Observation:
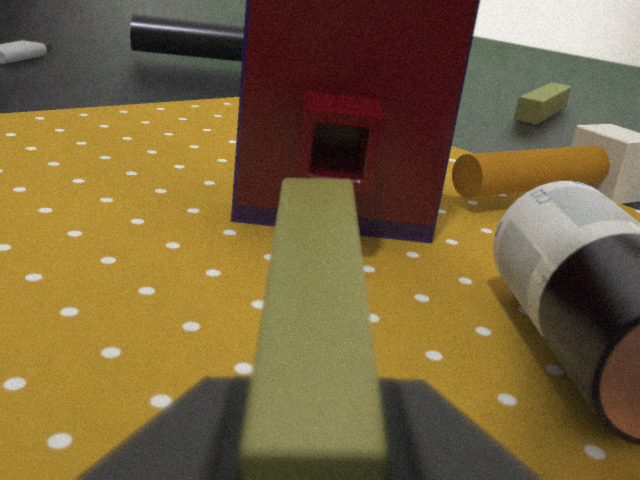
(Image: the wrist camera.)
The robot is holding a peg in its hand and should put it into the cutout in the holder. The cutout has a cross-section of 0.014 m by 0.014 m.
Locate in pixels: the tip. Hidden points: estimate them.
(317, 210)
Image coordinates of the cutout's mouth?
(339, 152)
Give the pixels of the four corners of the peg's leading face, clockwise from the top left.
(284, 179), (350, 180), (348, 240), (285, 239)
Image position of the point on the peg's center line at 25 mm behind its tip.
(316, 264)
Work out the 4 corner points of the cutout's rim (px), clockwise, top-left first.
(314, 122), (370, 128), (362, 181), (308, 175)
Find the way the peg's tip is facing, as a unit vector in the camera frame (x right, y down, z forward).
[0.00, -0.40, 0.92]
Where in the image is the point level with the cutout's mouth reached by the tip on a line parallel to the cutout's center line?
(318, 152)
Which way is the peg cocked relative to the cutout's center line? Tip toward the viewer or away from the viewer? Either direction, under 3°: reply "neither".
neither
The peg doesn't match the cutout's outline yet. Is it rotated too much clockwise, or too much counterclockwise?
It's rotated too much counterclockwise.
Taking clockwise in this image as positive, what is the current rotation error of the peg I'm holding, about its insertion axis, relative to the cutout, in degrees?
-6°
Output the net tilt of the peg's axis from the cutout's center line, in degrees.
0°
